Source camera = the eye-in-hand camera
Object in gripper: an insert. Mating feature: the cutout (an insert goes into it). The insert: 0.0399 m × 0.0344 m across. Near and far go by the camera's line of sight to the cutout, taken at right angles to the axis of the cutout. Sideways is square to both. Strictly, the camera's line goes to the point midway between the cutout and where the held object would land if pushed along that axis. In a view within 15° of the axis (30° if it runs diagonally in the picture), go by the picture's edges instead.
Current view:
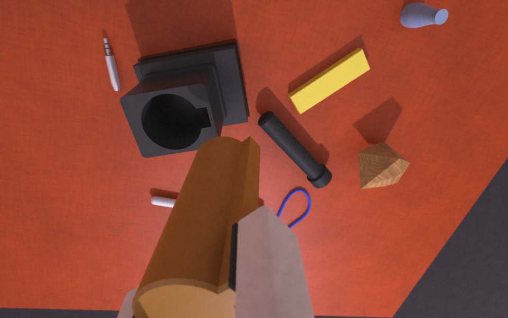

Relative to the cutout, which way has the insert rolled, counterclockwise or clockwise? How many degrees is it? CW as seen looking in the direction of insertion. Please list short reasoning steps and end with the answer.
Across its tip, its midline runs from (206, 143) to (242, 180)
Matched to the cutout, that would run from (219, 137) to (230, 184)
So it's rolled about 30° counterclockwise
So: Counterclockwise, 30 deg

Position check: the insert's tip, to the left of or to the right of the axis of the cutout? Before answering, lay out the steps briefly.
Tip at (225, 162), cutout at (171, 123)
Gap along the axis ≈ 31.4 mm
Pushed straight in, it lands at (228, 138)
Its miss has a component of 58.5 px right
Scale that way ≈ 1.53 px/mm
Offset = 58.5 / 1.53 = 38.2 mm
So: Right

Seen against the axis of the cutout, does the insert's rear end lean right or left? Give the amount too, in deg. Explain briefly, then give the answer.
Tip at (225, 162)
50 mm back along its center line: (210, 221)
If it were straight, that would be at (217, 220)
The difference has a component of 5.9 px left
At about 2.3 px/mm, that's 5.9 / 2.3 = 2.6 mm
Its rear end leans asin(2.6 / 50) = 3° that way, so its tip points right
So: Left, 3 deg

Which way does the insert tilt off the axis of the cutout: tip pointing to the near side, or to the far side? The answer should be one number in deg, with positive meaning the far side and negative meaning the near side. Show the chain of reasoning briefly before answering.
If it were straight, the insert would be seen about 30° from end-on
It's seen about 32° from end-on
Its rear end leans 32 - 30 = 2° to the far side, so its tip points to the near side
So: -2

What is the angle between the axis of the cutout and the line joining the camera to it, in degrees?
26 deg

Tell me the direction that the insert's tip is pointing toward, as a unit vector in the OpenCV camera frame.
[0.04, -0.50, 0.86]

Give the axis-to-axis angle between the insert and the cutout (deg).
3 deg
